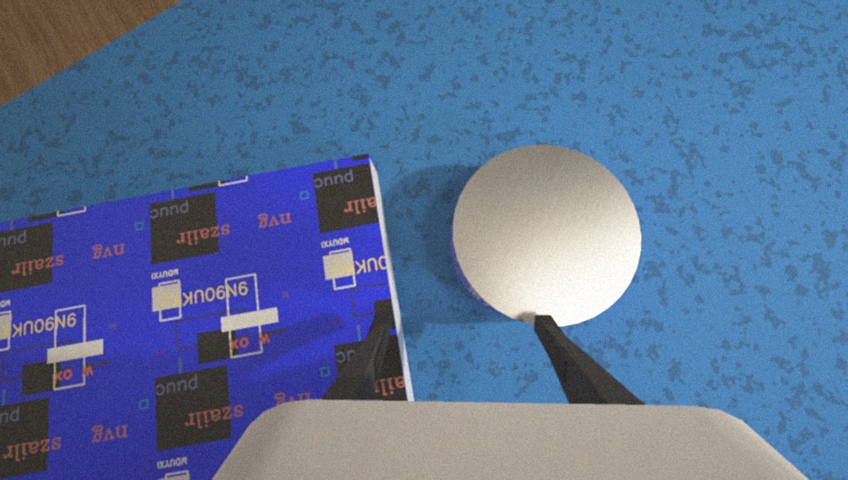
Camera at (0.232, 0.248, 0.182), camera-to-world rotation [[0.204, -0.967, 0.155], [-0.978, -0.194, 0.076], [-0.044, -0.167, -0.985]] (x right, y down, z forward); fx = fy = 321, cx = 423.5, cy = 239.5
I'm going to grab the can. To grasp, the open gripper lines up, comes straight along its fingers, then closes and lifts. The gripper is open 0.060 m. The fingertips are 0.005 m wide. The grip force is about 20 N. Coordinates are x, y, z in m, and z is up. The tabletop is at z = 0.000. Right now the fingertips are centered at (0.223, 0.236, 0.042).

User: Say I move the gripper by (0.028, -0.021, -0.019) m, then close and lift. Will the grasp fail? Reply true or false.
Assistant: true

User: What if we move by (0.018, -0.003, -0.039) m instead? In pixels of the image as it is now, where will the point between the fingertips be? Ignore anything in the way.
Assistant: (467, 284)

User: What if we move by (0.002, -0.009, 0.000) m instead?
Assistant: (483, 320)

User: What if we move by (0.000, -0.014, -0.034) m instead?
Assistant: (482, 322)

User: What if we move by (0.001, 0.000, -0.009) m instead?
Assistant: (460, 318)

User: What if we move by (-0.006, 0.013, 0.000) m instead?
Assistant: (428, 329)
